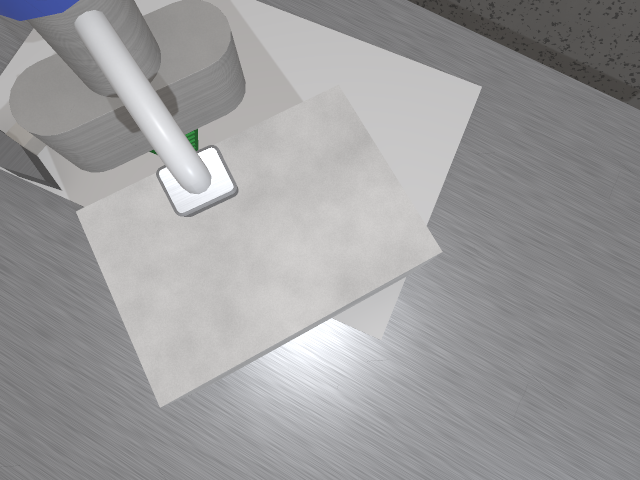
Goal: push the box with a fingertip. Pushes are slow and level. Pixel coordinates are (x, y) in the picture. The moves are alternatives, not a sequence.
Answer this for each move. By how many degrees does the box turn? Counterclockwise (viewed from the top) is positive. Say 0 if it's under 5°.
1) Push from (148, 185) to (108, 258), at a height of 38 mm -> 12
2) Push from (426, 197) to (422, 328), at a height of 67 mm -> -19
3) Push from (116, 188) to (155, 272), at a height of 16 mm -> 18
